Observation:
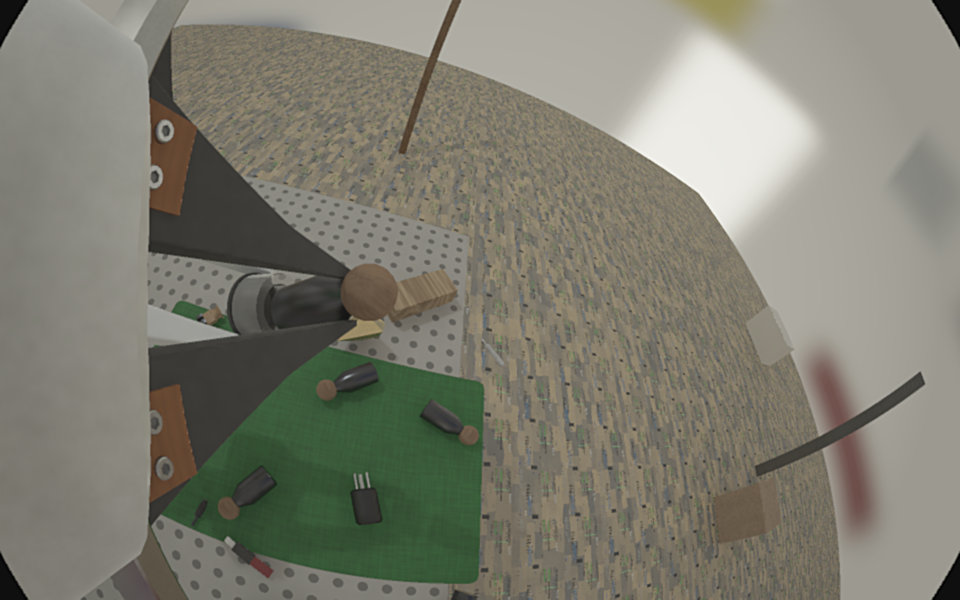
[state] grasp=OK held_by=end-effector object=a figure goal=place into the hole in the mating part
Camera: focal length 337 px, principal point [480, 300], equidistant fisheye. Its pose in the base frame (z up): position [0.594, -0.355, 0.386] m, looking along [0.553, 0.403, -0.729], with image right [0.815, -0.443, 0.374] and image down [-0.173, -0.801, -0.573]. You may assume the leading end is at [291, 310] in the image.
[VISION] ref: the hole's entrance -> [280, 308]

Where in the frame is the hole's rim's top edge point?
[281, 283]

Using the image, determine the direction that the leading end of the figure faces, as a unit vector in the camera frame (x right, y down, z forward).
[-0.89, 0.14, 0.43]

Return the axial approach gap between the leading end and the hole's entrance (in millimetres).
9.6 mm

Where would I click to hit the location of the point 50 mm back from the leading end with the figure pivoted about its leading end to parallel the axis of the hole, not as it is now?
[370, 311]

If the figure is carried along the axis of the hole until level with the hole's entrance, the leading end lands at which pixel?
[278, 310]

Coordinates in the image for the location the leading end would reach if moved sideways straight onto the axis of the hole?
[293, 308]

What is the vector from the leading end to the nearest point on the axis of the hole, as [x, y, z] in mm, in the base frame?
[1.4, 1.5, -0.5]

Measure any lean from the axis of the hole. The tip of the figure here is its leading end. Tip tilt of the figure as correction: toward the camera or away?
As correction, the tip should be tilted 16° toward the camera.

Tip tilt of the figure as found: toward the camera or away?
As found, the tip is tilted 16° away from the camera.

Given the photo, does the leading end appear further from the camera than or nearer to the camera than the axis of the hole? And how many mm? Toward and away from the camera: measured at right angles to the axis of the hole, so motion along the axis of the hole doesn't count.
nearer, 1.8 mm

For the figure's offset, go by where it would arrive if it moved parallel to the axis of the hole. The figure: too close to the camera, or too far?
Too close

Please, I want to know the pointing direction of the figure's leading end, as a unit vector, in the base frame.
[-0.51, 0.46, -0.73]

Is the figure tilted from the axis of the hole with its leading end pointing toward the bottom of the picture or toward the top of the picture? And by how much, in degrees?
down, 7°

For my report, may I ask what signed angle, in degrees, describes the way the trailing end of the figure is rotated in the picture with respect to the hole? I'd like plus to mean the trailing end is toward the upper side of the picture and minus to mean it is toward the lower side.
+7°
